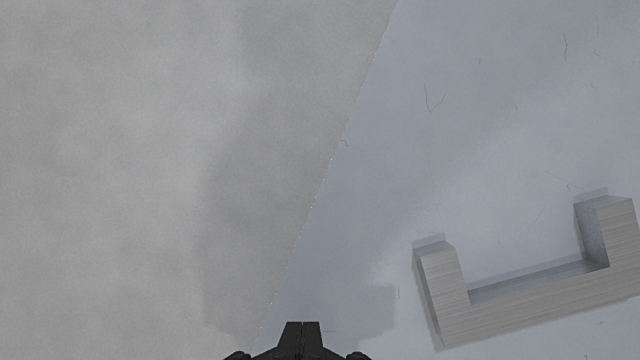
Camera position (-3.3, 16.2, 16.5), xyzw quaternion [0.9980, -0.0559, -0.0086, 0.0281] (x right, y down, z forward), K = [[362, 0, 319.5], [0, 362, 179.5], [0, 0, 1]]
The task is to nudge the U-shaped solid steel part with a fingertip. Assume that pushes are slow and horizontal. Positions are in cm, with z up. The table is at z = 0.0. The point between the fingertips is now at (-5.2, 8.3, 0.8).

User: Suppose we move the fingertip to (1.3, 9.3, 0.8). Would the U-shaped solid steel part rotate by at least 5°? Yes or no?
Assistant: No

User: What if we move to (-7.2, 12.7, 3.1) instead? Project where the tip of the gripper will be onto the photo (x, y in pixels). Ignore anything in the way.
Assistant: (232, 264)
